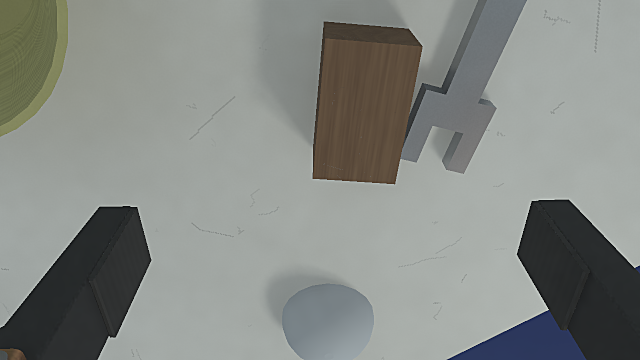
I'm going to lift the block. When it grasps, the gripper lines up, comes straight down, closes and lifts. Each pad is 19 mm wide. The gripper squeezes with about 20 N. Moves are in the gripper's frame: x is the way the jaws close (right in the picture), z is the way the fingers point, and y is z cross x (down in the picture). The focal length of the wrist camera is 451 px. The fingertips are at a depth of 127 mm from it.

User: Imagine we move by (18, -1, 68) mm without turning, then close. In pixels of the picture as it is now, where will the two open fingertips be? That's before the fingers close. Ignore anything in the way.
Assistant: (240, 127) and (500, 124)

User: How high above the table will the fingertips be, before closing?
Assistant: 34 mm

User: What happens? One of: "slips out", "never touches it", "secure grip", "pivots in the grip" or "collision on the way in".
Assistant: never touches it

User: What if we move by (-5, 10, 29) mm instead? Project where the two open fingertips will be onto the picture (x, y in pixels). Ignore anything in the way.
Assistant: (163, 206) and (470, 201)

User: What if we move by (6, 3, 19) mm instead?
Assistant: (183, 204) and (515, 199)

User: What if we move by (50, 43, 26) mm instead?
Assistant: (322, 279) and (602, 274)

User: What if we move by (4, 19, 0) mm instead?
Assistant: (172, 283) and (523, 278)
